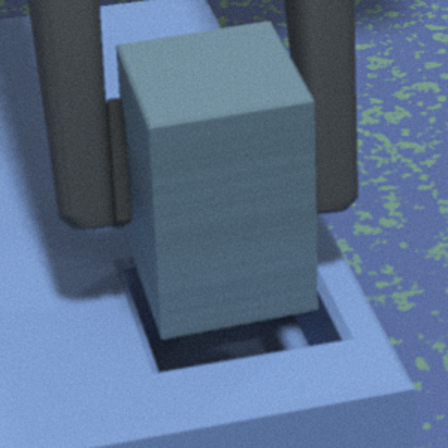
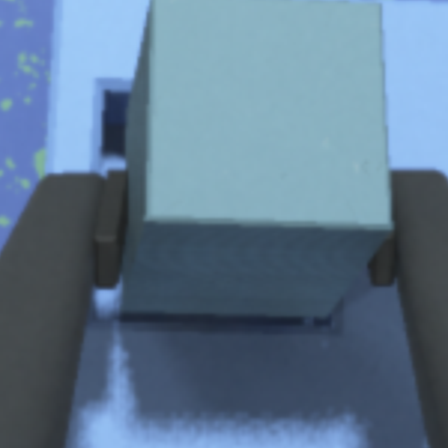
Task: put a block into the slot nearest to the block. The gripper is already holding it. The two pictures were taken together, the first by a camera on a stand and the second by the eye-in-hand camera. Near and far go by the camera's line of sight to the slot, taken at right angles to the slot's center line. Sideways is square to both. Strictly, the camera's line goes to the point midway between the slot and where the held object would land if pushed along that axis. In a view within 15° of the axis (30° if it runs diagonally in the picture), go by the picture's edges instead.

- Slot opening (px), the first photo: (229, 298)
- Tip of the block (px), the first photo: (221, 279)
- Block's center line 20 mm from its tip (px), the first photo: (216, 161)
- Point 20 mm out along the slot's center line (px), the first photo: (226, 177)
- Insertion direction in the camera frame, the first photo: [0.00, 0.91, 0.41]
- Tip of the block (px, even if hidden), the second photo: (223, 213)
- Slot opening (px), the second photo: (215, 202)
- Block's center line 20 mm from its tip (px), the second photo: (248, 156)
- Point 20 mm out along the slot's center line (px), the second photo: (233, 152)
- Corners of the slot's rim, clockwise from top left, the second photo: (103, 87), (328, 95), (333, 324), (93, 319)
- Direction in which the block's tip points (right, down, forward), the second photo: [-0.13, 0.48, 0.87]
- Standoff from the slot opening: 2.2 mm
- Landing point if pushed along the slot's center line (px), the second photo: (221, 218)
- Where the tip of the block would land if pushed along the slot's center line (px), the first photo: (221, 292)
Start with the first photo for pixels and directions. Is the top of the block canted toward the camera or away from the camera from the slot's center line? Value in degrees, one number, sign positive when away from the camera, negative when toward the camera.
-3
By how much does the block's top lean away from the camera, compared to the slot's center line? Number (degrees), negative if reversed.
-3
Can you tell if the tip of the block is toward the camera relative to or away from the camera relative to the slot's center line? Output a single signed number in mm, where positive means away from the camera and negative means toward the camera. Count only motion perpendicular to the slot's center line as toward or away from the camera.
1.5
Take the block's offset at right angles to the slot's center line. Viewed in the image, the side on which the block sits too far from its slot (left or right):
Left
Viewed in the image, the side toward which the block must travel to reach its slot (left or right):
Right
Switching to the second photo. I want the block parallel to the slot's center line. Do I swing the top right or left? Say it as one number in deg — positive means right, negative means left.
-1
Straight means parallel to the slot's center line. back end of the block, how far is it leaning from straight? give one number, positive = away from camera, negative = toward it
+3°
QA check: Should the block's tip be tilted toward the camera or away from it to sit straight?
The tip should be tilted 3° away from the camera.
